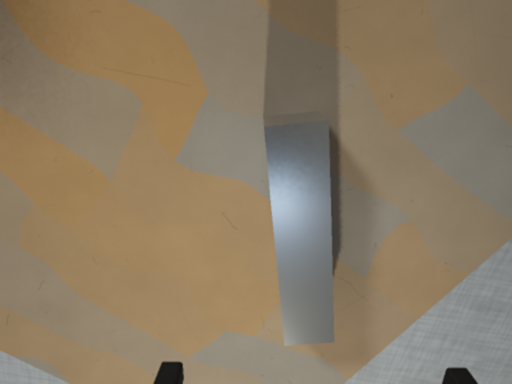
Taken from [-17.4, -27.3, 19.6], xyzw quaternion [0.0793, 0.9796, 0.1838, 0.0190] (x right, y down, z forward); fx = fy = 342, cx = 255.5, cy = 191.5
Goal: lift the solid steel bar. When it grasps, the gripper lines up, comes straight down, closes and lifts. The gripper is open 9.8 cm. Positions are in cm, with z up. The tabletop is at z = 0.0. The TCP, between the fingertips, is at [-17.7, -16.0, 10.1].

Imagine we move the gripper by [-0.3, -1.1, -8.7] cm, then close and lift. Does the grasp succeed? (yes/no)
yes
